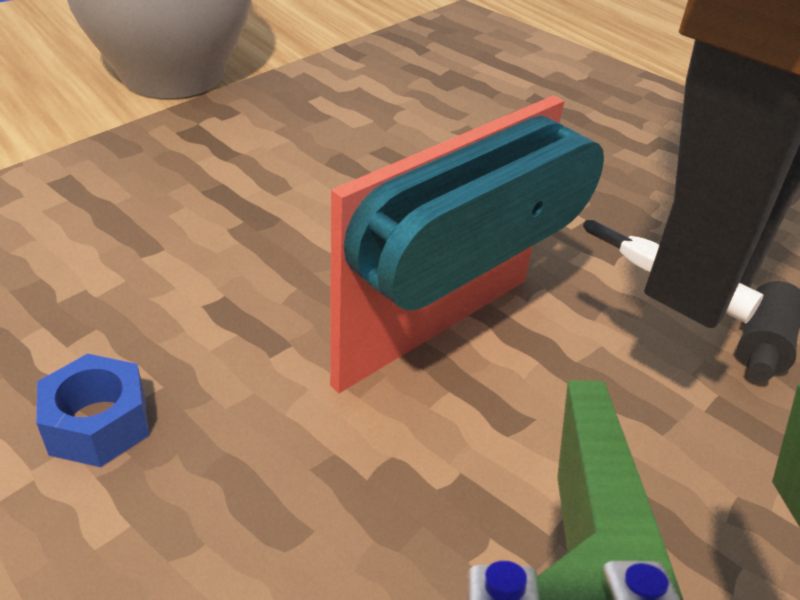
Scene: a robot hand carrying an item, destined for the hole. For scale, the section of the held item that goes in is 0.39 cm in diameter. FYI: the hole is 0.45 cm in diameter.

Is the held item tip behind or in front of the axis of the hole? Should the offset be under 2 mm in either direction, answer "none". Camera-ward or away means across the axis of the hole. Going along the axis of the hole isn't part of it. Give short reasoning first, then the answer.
Leading end at (585, 223), hole at (538, 208)
Gap along the axis ≈ 8.0 mm
Pushed straight in, it lands at (562, 210)
Its miss has a component of 21.7 px away from the viewer
Scale that way ≈ 1.62 px/mm
Offset = 21.7 / 1.62 = 13.4 mm
Answer: Behind

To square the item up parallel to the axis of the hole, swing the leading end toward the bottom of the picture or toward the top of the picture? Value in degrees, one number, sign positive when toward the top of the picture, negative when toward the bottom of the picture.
4

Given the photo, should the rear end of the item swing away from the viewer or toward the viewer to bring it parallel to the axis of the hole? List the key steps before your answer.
Leading end at (585, 223)
30 mm back along its center line: (682, 272)
If it were straight, that would be at (676, 277)
The difference has a component of 2.8 px away from the viewer
At about 1.15 px/mm, that's 2.8 / 1.15 = 2.4 mm
Its rear end leans asin(2.4 / 30) = 5° that way, so its leading end points toward the viewer
Answer: Toward
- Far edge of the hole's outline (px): (541, 210)
